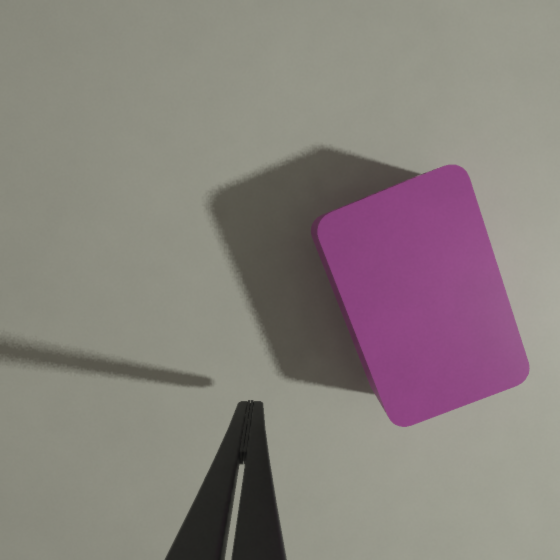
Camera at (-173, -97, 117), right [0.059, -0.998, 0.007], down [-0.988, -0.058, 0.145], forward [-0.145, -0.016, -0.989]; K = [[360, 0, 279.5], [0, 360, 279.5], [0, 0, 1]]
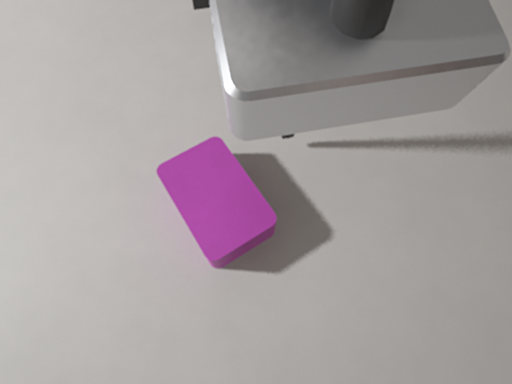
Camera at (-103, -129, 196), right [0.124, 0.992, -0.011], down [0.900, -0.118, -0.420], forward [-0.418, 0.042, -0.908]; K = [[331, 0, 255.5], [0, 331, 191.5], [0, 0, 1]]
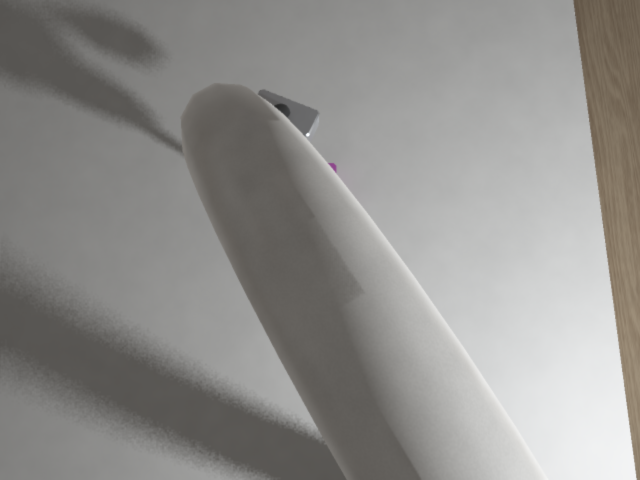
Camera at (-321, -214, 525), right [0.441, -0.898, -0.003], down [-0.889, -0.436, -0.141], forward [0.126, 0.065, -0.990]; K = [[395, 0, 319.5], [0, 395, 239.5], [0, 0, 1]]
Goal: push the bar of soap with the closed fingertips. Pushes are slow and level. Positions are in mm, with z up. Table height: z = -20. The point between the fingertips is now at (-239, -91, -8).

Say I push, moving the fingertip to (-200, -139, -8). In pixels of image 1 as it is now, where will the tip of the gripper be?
(389, 309)

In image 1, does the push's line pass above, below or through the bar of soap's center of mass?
Through it

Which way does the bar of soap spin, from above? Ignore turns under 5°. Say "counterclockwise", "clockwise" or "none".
none
